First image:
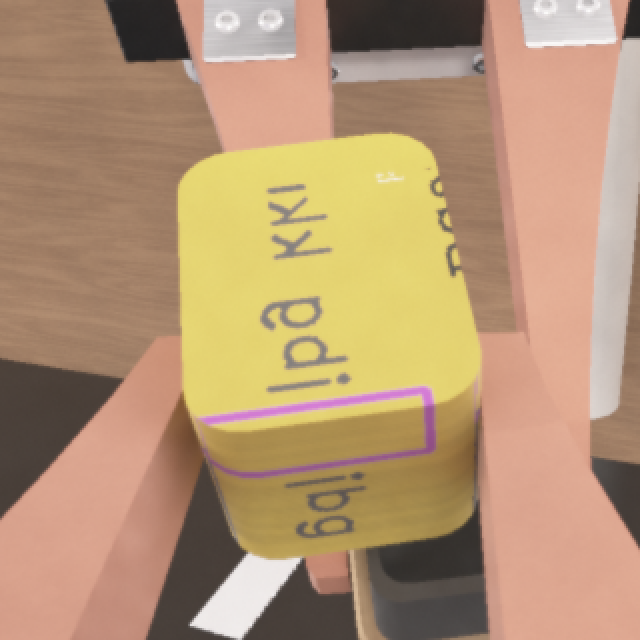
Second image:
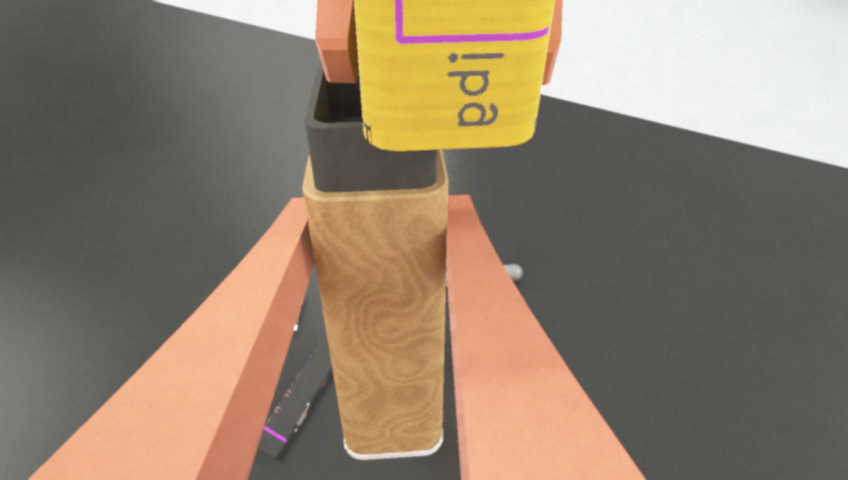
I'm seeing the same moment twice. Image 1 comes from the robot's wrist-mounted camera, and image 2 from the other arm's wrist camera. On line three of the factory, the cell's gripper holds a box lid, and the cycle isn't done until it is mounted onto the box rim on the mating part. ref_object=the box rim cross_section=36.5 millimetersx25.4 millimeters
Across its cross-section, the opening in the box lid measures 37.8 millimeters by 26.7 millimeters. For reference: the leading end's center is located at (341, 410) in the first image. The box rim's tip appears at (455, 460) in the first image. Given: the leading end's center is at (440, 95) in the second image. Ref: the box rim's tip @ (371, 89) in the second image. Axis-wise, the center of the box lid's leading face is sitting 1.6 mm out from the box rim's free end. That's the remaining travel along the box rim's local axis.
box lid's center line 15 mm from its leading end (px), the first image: (330, 335)
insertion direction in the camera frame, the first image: [0.01, 0.54, 0.84]
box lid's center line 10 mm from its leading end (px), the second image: (441, 45)
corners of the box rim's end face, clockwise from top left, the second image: (318, 62), (425, 58), (439, 123), (302, 129)
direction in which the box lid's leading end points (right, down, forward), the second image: [-0.01, 0.76, 0.65]
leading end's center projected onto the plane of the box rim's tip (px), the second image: (439, 103)
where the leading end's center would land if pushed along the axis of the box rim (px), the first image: (342, 416)

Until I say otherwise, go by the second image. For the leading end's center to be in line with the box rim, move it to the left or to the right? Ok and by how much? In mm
14.0 mm left

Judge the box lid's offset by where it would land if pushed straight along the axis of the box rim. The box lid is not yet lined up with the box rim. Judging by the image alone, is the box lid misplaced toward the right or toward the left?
Toward the right

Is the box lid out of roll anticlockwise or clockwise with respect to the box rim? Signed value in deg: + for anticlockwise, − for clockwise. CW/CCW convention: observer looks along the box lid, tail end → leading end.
1.2

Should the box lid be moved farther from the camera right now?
Yes

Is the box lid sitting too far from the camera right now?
No

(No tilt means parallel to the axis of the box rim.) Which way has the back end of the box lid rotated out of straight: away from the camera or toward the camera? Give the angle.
Toward the camera, 3.3°

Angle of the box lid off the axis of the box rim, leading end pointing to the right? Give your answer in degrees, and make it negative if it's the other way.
-0.7

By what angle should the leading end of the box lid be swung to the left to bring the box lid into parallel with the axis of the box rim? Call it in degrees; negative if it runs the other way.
-0.7

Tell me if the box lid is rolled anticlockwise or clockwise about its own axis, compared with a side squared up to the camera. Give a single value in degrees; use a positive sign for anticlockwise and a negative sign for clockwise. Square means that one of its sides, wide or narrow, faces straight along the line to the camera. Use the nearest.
7.4

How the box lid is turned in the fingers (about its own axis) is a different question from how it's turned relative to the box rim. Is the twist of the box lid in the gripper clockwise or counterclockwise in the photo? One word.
counterclockwise
